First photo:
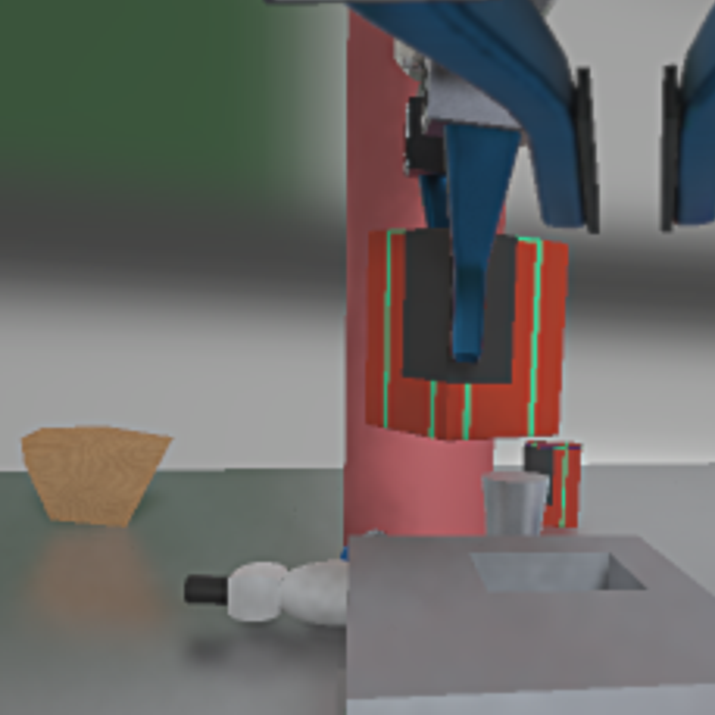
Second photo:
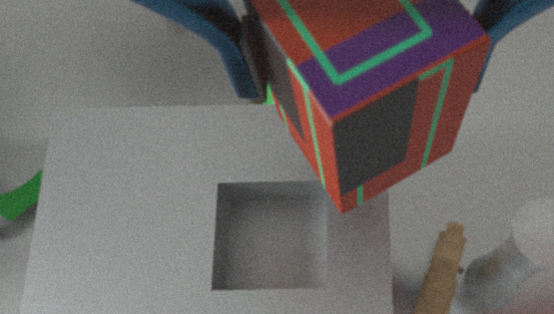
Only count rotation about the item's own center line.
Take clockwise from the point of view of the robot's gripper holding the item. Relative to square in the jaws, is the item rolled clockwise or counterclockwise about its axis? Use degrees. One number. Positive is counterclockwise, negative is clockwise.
30

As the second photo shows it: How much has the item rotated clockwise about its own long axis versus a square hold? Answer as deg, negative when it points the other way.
-30

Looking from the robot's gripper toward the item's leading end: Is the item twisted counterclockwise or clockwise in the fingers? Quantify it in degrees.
counterclockwise, 30°

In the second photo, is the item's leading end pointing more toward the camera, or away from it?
away

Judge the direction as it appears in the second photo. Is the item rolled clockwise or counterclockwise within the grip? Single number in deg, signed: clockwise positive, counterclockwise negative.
-30
